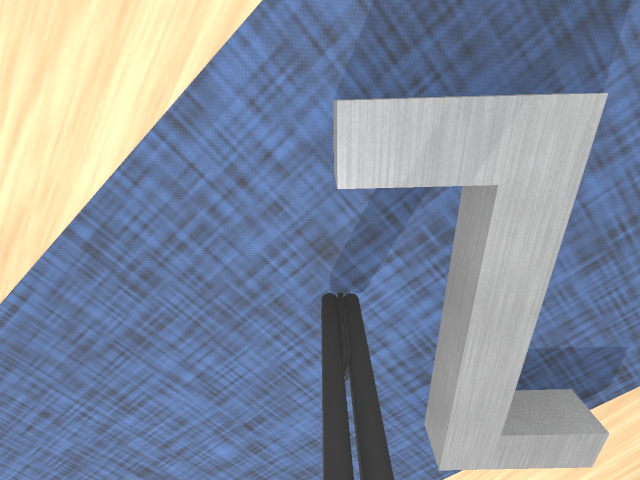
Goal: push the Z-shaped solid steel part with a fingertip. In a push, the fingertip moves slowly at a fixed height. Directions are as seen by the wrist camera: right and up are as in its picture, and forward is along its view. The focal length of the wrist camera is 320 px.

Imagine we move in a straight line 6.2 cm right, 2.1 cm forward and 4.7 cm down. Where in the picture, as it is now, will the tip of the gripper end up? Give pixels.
(471, 397)

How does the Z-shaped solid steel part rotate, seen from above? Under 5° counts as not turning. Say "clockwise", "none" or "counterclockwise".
counterclockwise
